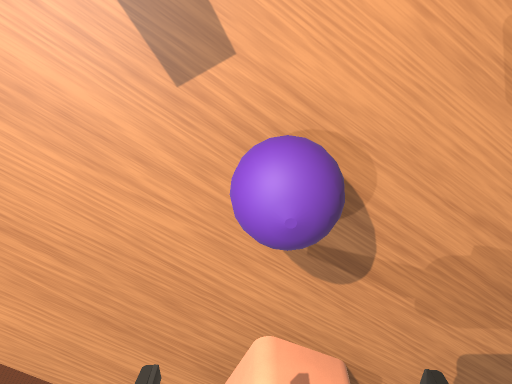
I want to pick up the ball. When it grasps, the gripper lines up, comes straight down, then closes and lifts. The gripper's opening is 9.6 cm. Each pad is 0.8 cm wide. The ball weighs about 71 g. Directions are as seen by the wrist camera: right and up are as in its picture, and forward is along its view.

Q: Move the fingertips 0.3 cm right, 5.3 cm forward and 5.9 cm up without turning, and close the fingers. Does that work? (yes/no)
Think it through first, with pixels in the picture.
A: Open fingertips: (195, 205) and (377, 206)
Their height above the table: 3.8 cm
Way in: clear.
The fingers overlap it by 2.3 cm from their tips.
Width at the pads: 5.8 cm
Once gripped, the pads press on it about 15° from head-on.
Weight: about 71 g
Center of mass: (286, 192), 0.4 cm horizontally from the middle of where it's gripped
The pads can hold that.
Answer: yes
